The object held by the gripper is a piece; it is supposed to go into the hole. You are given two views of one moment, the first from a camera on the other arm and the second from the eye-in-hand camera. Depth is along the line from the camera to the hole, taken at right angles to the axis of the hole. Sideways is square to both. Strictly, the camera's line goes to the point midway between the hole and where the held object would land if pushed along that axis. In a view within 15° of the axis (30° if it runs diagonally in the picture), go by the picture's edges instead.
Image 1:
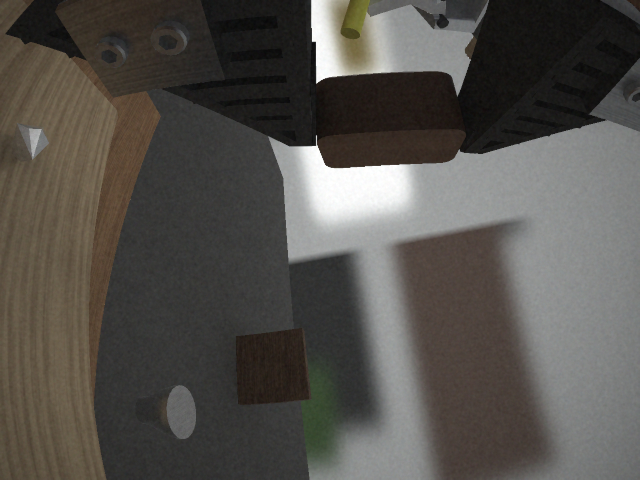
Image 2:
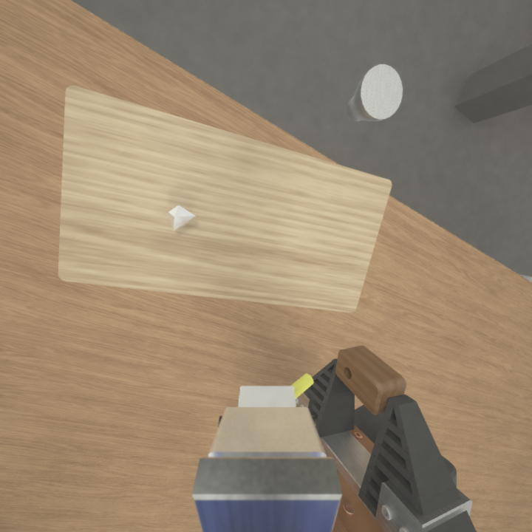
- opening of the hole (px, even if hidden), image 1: (363, 93)
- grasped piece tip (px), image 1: (350, 33)
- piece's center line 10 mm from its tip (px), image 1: (357, 8)
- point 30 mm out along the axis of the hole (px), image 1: (353, 14)
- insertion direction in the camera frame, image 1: [0.02, 0.98, -0.17]
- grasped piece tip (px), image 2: (309, 378)
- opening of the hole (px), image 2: (347, 373)
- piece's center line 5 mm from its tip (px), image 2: (302, 384)
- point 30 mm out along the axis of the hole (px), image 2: (297, 386)
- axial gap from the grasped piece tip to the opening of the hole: 22.6 mm
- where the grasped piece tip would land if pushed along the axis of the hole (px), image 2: (346, 369)
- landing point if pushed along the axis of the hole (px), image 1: (356, 95)
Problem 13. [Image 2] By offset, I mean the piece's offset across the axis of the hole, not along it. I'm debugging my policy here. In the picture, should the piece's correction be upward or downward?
Downward
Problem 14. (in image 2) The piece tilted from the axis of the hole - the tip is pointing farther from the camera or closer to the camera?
farther
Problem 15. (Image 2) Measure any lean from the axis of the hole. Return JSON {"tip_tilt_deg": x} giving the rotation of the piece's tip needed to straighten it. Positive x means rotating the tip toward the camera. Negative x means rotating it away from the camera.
{"tip_tilt_deg": 5.3}
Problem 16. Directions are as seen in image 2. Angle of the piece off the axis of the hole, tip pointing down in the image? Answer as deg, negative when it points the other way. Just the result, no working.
-20.0
